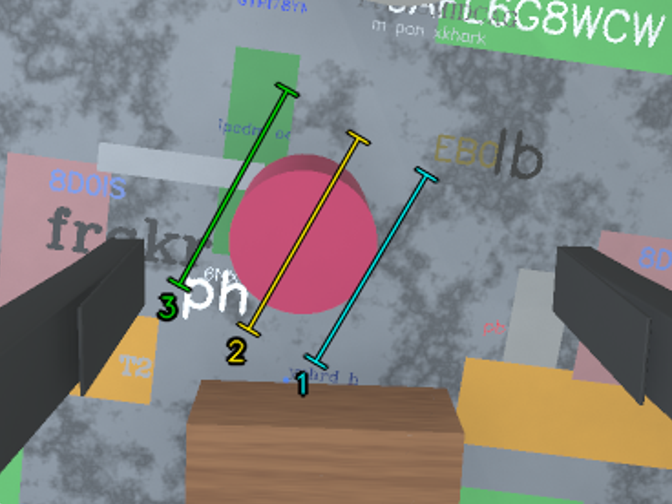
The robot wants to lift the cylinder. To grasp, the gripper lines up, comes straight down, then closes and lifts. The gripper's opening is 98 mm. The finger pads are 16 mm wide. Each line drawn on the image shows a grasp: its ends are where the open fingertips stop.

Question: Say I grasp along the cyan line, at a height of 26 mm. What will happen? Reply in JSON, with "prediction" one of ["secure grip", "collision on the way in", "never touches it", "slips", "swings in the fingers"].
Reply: {"prediction": "slips"}
